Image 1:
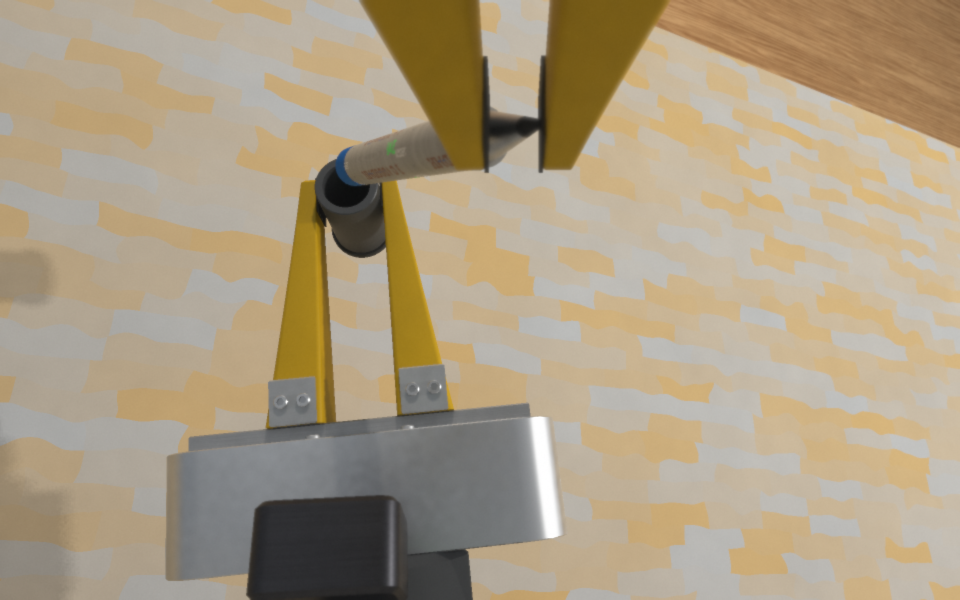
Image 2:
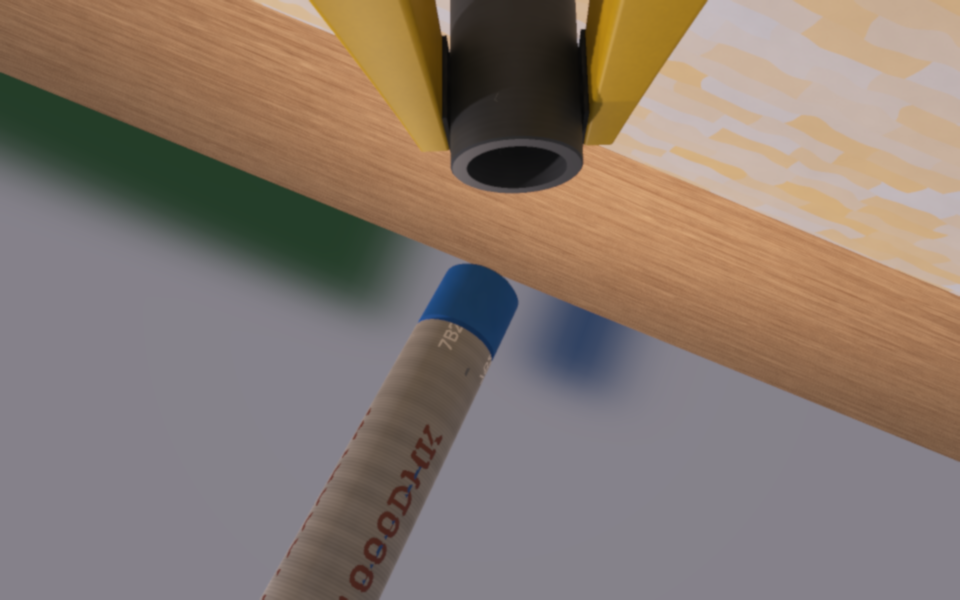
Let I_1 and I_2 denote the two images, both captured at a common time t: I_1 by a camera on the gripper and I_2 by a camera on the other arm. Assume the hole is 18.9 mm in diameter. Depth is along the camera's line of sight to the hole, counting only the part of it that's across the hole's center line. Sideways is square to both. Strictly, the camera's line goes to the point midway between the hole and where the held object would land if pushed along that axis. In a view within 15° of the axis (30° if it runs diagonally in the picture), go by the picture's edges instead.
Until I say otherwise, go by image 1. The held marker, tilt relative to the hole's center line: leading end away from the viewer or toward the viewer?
away
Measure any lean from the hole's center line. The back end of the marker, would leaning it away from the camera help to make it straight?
Yes
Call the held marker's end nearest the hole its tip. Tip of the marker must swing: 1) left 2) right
2
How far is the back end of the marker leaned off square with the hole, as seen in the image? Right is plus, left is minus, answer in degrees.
15°
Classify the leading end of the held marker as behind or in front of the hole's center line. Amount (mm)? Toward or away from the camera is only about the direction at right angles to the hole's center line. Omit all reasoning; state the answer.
5.7 mm in front
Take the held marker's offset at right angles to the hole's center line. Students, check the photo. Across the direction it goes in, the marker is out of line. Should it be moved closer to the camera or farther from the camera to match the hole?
Farther
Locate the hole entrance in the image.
[346, 185]
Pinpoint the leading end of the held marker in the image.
[353, 166]
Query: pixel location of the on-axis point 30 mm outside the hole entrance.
[332, 149]
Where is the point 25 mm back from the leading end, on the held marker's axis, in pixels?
[374, 161]
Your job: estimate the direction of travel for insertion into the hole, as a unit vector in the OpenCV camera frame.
[-0.03, 0.26, 0.97]
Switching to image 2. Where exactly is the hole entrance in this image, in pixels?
[516, 168]
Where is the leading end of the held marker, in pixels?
[483, 287]
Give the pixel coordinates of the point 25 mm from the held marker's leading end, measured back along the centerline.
[421, 405]
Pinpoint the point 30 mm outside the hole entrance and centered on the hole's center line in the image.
[520, 324]
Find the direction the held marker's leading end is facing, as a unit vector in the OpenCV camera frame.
[0.38, -0.75, 0.54]
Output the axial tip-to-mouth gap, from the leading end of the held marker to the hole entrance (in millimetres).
24.0
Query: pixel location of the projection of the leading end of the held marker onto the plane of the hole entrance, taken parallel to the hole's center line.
[481, 160]
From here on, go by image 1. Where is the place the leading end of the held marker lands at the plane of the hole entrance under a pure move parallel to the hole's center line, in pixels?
[362, 193]
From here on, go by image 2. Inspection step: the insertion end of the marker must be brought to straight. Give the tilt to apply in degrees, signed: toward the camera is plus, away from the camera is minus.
24°
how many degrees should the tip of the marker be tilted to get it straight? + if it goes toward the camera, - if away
+24°
